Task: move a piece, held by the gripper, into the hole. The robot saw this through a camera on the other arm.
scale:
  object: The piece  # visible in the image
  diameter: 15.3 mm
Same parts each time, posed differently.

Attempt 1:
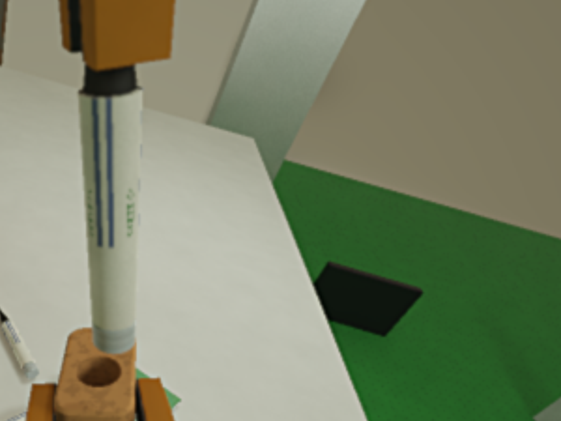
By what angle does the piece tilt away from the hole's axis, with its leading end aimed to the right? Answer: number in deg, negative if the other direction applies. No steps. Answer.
0
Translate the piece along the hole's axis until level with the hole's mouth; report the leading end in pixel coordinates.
x=114, y=370
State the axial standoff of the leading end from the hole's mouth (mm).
14.2 mm

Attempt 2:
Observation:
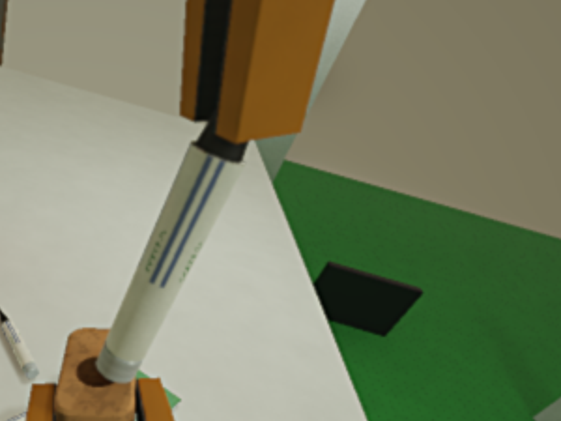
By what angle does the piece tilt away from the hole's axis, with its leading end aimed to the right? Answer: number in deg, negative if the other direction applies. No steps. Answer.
-20
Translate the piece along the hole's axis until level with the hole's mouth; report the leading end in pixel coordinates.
x=115, y=374
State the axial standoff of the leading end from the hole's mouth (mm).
2.4 mm

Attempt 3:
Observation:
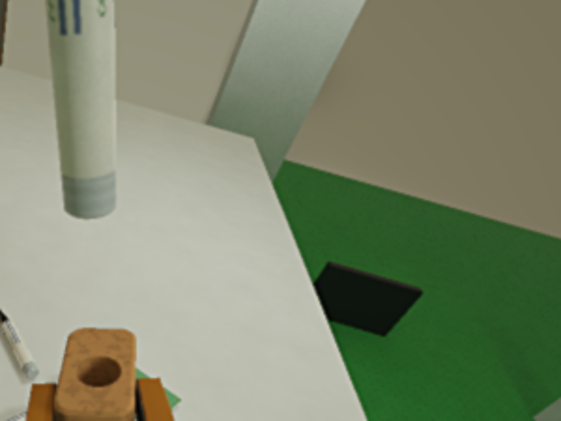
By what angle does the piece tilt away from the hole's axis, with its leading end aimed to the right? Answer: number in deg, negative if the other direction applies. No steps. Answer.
0
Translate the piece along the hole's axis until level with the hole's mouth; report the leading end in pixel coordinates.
x=98, y=371
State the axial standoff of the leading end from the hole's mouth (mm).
63.6 mm

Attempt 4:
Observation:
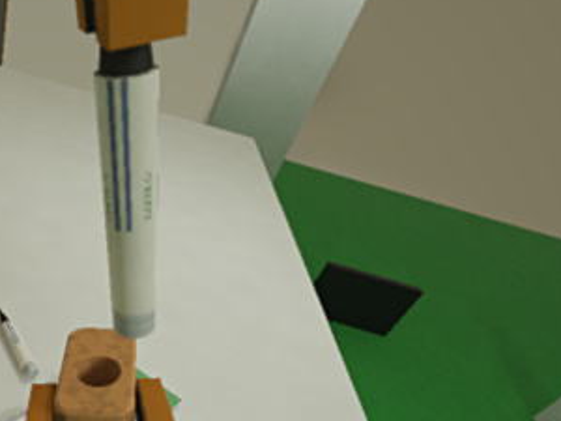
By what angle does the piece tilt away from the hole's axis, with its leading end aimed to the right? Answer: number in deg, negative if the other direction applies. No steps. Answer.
2
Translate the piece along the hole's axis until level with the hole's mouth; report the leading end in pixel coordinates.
x=133, y=363
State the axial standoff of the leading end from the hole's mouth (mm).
18.0 mm

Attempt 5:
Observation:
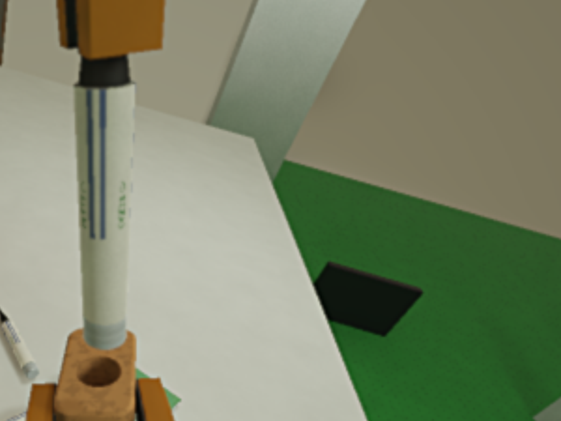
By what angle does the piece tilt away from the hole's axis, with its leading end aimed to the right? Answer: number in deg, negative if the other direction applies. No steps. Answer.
-2
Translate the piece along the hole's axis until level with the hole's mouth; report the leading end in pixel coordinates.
x=105, y=367
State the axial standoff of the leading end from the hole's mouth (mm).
14.5 mm

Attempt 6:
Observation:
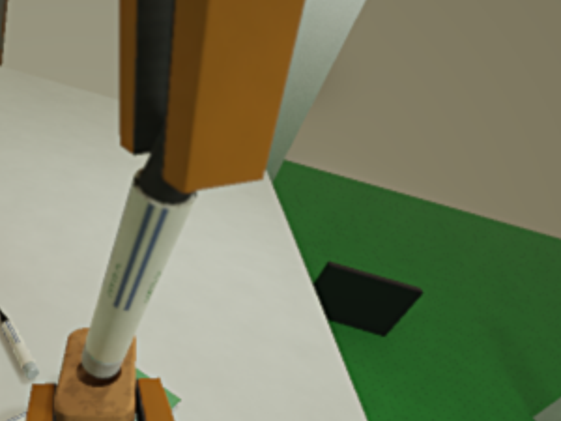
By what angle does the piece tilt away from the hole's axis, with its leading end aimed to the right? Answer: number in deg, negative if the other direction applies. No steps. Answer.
-12
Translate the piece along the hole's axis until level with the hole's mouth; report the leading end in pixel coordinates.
x=100, y=366
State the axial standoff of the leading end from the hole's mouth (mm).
2.6 mm

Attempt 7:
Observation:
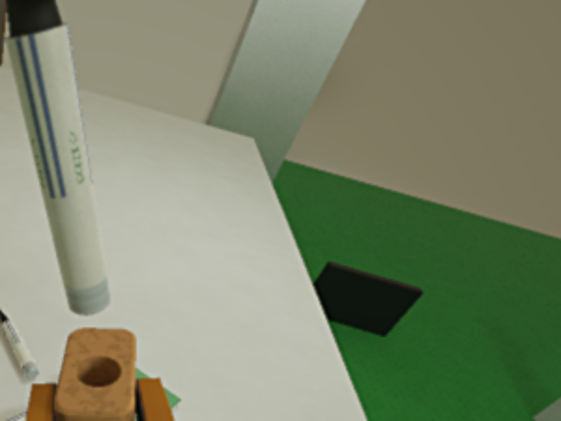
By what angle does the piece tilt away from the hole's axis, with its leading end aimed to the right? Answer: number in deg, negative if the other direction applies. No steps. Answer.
6
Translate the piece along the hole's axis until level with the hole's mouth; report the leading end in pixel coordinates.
x=93, y=360
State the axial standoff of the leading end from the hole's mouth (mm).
26.5 mm
